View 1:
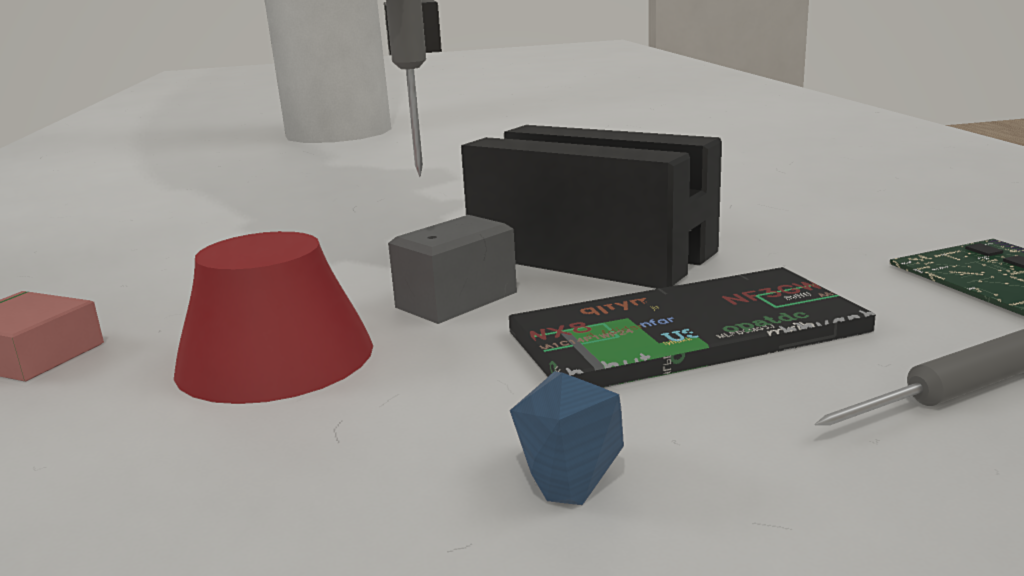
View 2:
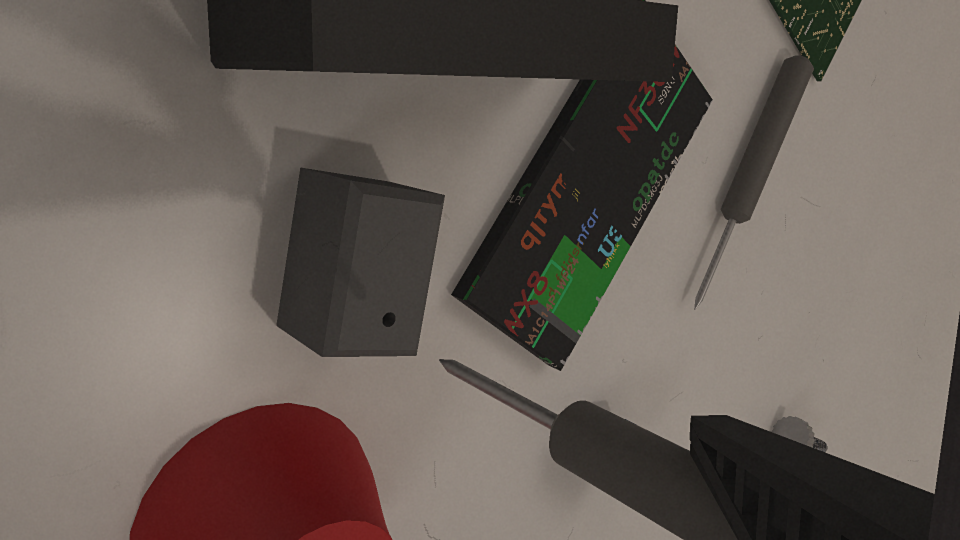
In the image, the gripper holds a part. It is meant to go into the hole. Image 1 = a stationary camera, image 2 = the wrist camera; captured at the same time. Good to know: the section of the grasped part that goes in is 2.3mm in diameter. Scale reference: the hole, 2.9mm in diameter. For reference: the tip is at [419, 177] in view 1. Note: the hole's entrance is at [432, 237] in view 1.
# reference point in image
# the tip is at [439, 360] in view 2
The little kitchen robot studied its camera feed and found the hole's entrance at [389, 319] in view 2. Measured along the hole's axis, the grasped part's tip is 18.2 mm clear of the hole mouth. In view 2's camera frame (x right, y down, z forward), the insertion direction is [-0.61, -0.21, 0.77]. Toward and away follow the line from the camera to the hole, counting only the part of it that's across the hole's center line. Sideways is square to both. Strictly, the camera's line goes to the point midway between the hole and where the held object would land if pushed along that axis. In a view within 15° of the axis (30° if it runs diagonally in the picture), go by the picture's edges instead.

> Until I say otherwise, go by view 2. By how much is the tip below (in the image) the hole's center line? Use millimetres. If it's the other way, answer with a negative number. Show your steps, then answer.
Tip at [439, 360], hole at [389, 319]
Gap along the axis ≈ 18.2 mm
Pushed straight in, it lands at [384, 329]
Its miss has a component of 11.2 px toward the bottom of the picture
Scale that way ≈ 5.44 px/mm
Offset = 11.2 / 5.44 = 2.1 mm
=> 2.1
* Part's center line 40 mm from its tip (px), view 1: [406, 29]
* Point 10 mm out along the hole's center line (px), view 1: [429, 204]
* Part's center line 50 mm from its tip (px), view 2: [684, 492]
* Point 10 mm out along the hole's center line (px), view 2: [418, 334]
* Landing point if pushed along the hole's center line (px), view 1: [425, 238]
